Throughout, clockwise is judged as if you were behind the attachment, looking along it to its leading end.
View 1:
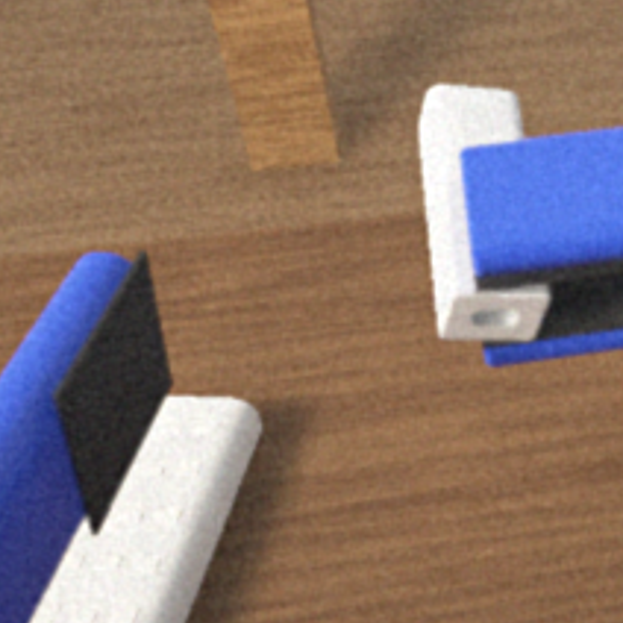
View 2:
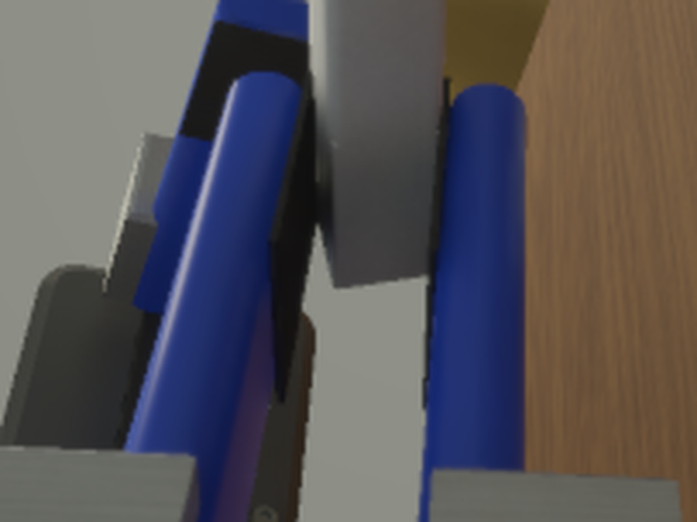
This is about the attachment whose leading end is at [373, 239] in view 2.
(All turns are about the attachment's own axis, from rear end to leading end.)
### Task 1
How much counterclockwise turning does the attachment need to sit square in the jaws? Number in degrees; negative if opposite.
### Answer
-16
